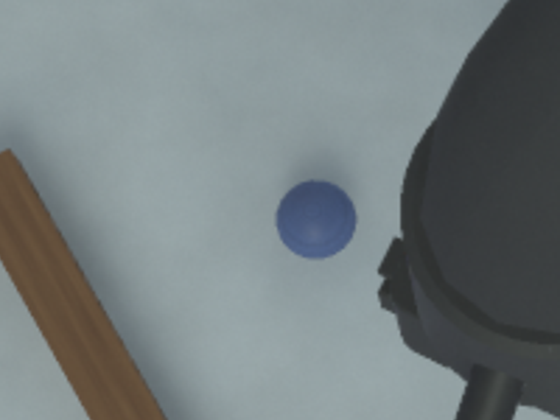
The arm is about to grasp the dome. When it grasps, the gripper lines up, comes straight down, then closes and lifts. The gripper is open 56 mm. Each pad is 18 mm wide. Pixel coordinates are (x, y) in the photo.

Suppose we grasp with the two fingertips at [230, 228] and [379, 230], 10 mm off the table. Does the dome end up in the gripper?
No.
